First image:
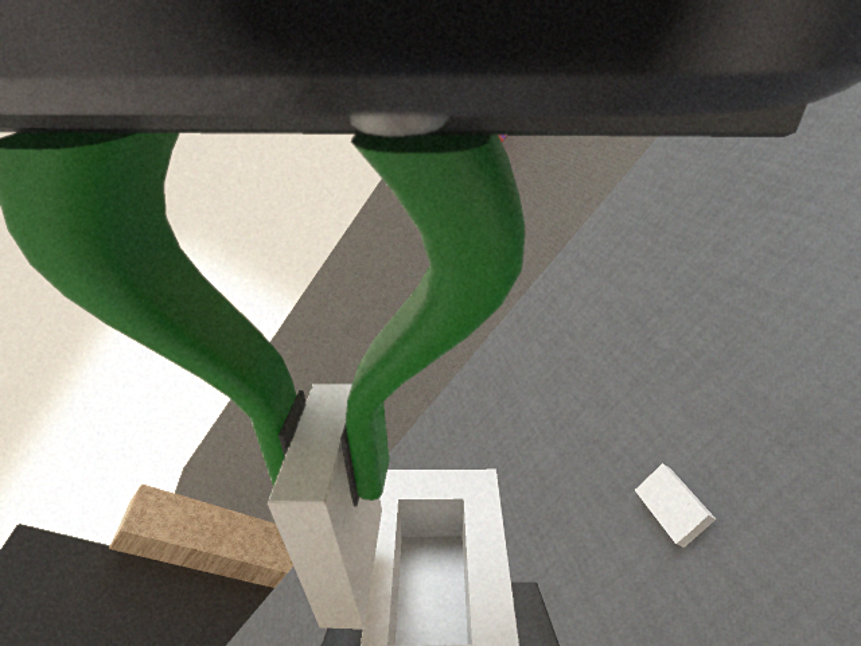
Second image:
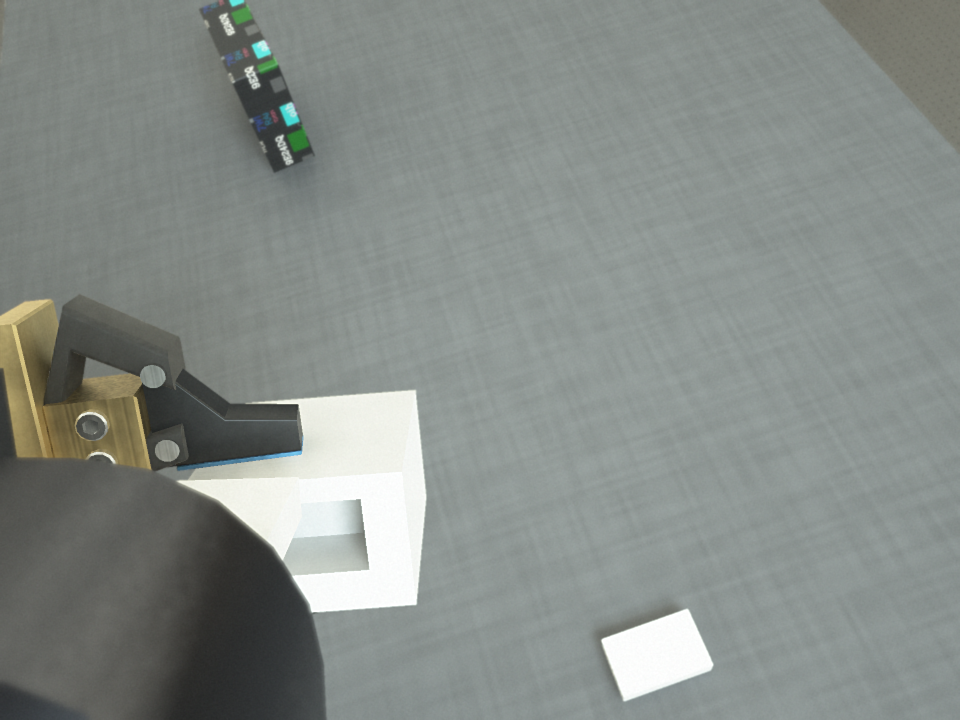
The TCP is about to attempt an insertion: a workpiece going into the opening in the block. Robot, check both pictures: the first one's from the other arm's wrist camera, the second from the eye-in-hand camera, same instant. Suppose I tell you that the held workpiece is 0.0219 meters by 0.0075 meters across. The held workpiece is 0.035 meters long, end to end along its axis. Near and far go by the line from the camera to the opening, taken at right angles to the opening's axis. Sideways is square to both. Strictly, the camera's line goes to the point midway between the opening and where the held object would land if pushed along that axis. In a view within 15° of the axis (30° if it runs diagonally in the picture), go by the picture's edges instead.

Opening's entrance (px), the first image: (430, 562)
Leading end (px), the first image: (354, 563)
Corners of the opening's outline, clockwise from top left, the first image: (398, 499), (463, 498), (472, 644), (387, 645)
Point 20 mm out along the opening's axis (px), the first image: (428, 504)
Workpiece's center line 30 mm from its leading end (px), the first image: (324, 458)
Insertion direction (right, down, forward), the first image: [0.01, 0.82, 0.57]
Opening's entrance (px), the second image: (288, 540)
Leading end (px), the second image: (238, 498)
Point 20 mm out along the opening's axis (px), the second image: (265, 598)
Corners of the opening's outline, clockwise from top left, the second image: (205, 510), (360, 498), (369, 570), (218, 581)
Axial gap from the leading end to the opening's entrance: 9.4 mm
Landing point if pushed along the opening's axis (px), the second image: (251, 476)
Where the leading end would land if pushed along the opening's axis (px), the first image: (359, 588)
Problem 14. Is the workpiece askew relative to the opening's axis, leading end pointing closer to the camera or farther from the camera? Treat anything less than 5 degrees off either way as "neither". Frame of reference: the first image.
neither
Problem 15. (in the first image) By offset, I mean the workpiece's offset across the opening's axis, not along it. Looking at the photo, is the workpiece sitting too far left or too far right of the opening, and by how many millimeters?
Too far left, 14.7 mm
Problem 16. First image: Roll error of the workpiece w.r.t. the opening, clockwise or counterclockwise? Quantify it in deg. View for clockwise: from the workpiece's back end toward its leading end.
Clockwise, 2.8 degrees
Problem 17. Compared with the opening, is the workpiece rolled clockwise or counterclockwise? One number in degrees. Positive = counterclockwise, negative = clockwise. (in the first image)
-2.8
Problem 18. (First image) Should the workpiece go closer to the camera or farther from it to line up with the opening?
Farther
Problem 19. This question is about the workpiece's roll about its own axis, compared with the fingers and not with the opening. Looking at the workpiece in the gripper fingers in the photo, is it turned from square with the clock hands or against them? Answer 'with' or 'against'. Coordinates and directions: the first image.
against
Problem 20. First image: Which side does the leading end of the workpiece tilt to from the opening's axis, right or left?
Right
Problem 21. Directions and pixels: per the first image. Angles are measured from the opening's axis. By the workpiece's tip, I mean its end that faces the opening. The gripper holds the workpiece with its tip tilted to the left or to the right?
The tip is tilted to the right.
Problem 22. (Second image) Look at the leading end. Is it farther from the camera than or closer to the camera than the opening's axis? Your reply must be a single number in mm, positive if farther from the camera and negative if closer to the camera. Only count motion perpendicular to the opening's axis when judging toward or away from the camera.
-9.4
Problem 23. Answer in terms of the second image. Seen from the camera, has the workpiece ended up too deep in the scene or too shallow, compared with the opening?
Too shallow
